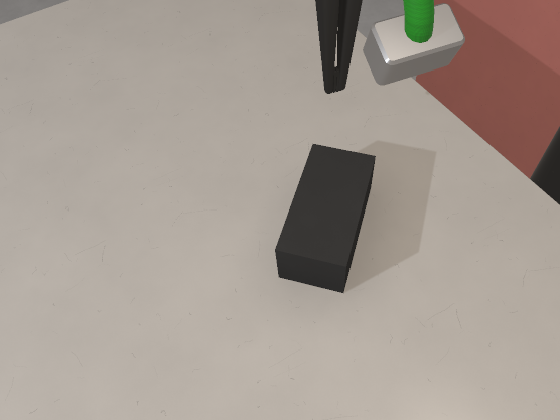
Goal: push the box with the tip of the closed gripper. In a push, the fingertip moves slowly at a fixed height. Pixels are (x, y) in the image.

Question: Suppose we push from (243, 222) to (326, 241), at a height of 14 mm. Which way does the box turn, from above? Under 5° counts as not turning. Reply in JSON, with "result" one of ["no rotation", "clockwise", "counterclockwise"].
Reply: {"result": "counterclockwise"}
